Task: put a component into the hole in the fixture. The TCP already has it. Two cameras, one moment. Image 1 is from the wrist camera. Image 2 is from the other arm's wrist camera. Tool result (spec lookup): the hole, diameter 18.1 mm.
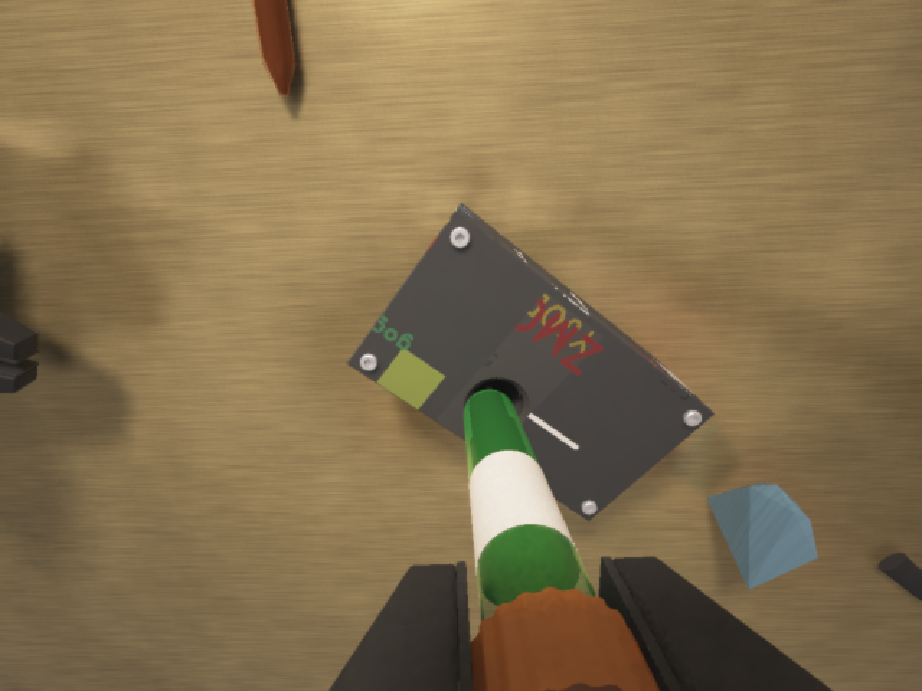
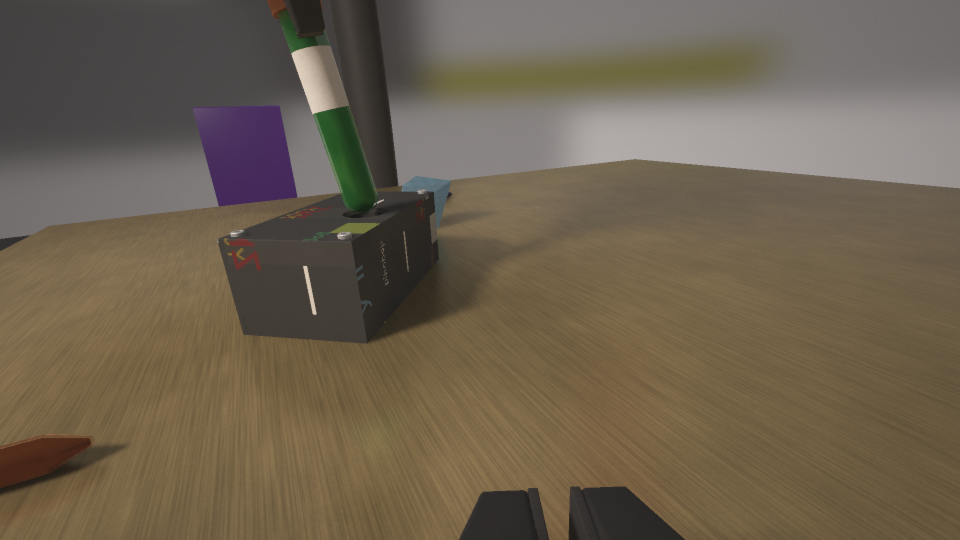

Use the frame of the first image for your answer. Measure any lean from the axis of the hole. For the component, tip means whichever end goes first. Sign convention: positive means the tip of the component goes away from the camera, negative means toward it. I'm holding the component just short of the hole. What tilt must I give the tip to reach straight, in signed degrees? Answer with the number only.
-10
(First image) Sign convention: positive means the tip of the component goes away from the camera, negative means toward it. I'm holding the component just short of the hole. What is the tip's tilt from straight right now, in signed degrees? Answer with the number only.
10
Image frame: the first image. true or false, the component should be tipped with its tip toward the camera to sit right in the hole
true
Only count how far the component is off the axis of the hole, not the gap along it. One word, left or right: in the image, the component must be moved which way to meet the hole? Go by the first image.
right
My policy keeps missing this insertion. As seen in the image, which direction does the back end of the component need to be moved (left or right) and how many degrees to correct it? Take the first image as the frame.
Left, 4 degrees
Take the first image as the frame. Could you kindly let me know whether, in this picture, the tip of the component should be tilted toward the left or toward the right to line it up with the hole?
The tip should be tilted toward the right.
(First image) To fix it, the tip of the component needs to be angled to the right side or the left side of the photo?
It needs to be angled to the right side.
